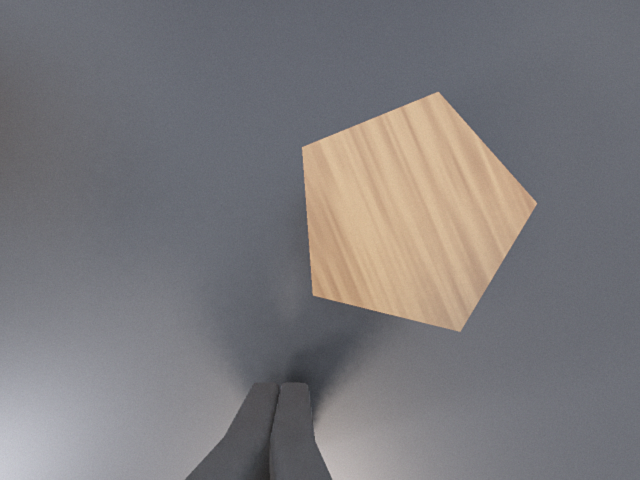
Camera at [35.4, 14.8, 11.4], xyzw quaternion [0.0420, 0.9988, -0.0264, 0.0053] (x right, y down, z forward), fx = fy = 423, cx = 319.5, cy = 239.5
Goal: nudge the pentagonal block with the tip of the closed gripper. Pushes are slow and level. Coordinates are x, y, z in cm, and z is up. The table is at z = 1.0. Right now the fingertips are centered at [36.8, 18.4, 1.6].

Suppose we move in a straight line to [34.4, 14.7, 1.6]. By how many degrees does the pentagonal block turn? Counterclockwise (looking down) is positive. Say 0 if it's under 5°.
0

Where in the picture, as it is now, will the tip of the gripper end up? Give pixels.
[370, 253]

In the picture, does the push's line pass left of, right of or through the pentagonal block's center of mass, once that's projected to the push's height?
Through it
